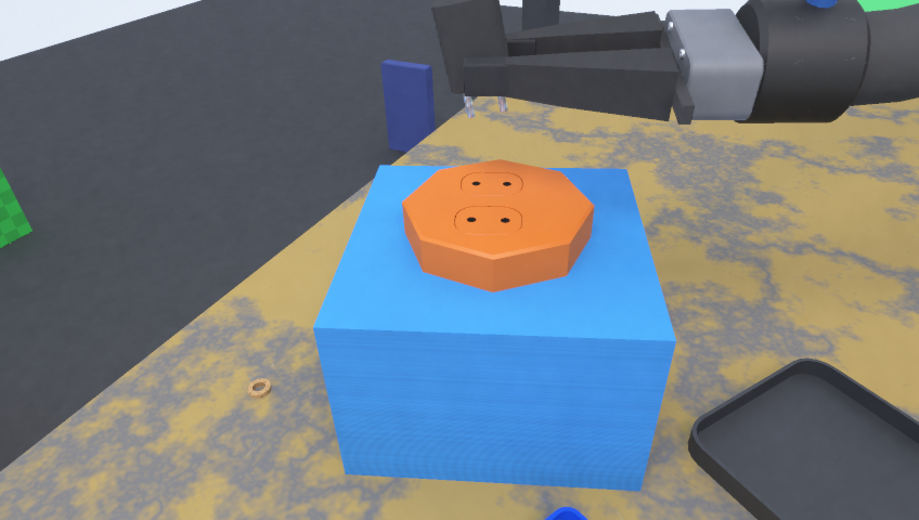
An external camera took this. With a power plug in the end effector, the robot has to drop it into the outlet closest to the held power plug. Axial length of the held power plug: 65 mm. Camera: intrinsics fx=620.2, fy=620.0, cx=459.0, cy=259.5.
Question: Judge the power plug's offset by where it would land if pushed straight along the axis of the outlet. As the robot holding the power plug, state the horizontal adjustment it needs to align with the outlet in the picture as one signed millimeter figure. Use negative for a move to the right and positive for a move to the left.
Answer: -2.3 mm
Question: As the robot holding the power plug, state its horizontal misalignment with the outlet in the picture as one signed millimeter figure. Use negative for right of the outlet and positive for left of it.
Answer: +2.3 mm
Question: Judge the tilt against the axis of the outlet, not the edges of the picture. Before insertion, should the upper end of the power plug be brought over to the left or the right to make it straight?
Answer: right
